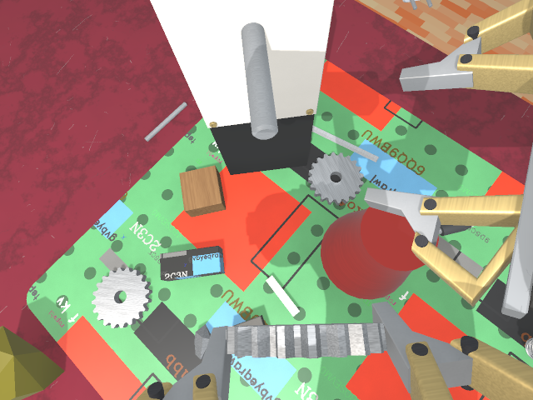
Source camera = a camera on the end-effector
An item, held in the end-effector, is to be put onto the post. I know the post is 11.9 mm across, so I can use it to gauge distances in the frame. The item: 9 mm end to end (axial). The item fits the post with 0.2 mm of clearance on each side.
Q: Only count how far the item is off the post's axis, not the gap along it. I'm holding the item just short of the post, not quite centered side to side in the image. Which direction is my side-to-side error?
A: Rightward.
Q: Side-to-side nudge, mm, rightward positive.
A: -5.2 mm
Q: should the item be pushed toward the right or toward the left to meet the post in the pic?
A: toward the left
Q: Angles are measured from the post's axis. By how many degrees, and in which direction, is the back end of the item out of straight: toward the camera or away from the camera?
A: 3°, toward the camera
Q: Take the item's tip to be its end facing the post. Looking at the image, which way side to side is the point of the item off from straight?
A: Right
